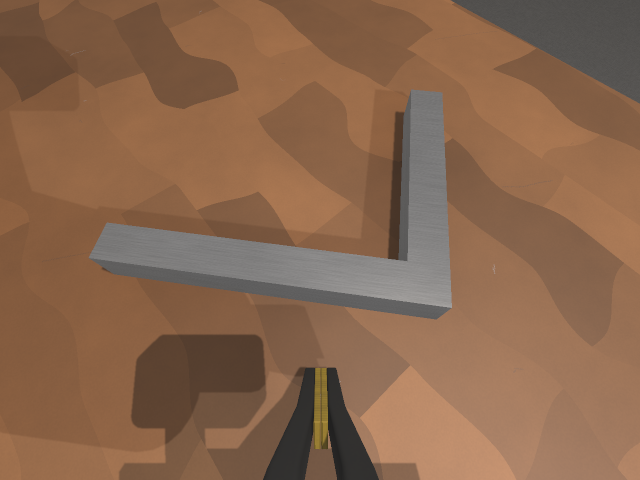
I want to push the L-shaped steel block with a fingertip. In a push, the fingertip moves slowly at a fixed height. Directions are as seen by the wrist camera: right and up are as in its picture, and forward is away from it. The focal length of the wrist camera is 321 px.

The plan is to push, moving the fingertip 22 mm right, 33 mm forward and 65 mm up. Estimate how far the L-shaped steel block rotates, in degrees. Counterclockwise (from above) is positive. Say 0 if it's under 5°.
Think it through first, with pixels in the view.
The push goes from (320, 378) to (361, 229).
In the view, it goes mostly up.
The center of mass is at (339, 227).
The push's line passes right of the center of mass.
Pushing up, right of the center of mass, turns it counterclockwise.
Answer: 13

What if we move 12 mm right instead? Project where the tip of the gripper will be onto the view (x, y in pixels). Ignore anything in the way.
(348, 378)

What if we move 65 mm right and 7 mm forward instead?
(466, 371)
